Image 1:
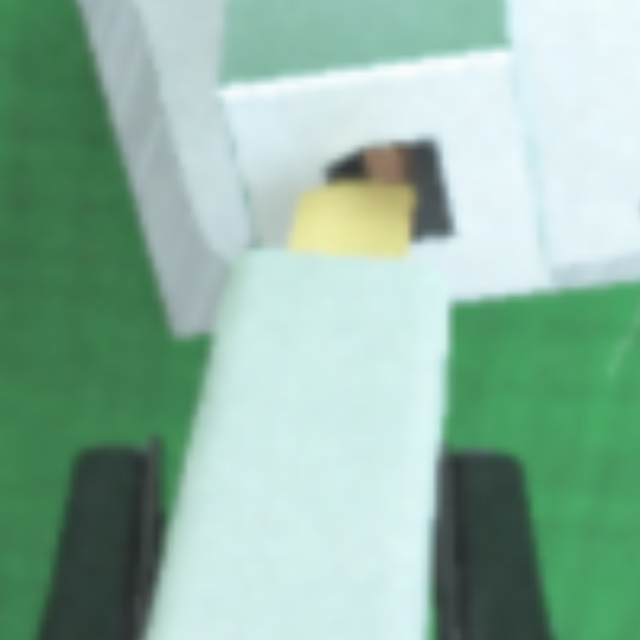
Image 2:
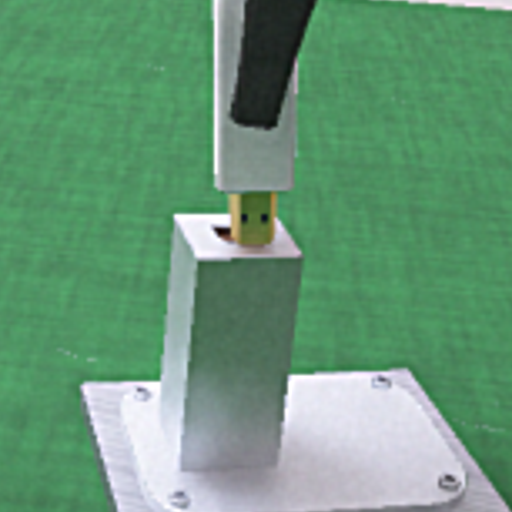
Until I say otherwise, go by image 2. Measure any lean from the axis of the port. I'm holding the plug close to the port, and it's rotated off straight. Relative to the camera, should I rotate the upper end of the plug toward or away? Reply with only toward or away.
away

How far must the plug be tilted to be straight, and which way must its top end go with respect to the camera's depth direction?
5 degrees, top end away from the camera

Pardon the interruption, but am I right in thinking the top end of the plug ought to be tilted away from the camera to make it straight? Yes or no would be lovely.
Yes

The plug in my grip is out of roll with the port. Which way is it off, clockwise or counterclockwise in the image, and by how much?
Clockwise, by 11°.

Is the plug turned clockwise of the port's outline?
Yes.

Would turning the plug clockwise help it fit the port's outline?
No.

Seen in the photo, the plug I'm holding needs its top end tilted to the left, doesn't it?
No

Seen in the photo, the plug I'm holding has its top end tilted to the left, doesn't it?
Yes

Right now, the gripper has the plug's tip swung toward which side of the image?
Right

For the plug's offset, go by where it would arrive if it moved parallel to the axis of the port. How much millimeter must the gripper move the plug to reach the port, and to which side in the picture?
2.8 mm to the left

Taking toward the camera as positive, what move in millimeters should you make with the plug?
-1.9 mm

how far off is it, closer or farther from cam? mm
closer, 1.9 mm
